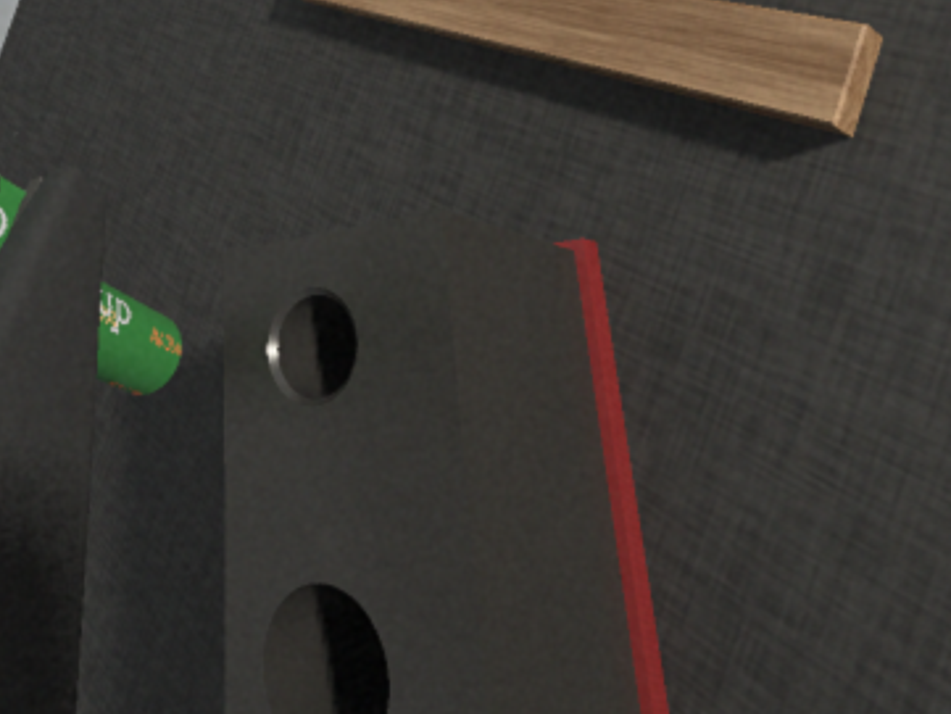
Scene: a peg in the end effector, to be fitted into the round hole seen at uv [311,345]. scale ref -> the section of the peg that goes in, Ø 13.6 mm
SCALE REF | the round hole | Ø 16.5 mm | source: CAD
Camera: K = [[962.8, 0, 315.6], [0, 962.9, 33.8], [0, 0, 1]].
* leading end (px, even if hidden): [150, 355]
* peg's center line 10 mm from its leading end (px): [117, 339]
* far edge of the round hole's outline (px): [273, 343]
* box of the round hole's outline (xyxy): [273, 294, 352, 398]
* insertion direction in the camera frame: [0.60, 0.29, 0.74]
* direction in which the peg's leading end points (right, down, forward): [0.41, 0.51, 0.75]
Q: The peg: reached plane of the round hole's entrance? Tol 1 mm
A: no
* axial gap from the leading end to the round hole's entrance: 10.1 mm
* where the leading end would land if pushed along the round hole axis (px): [191, 357]
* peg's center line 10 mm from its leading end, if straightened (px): [106, 352]
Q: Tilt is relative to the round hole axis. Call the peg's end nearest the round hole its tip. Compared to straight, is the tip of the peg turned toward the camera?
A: No
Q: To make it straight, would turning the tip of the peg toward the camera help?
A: Yes
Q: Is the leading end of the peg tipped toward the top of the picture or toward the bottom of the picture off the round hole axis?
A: down
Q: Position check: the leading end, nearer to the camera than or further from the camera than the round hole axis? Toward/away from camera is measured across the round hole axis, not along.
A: further
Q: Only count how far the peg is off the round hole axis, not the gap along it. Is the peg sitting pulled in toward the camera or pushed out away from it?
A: Pushed out away from the camera, 27.1 mm.
